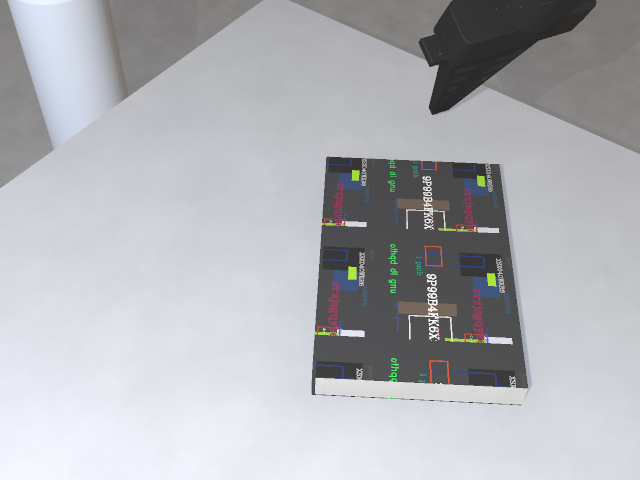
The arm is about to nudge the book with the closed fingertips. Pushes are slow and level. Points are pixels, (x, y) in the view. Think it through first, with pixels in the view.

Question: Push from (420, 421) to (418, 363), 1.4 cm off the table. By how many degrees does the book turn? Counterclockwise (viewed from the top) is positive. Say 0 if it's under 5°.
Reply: Center of mass: (414, 268)
The line of the push goes through the center of mass.
That leaves almost no lever to turn it.
Answer: 0
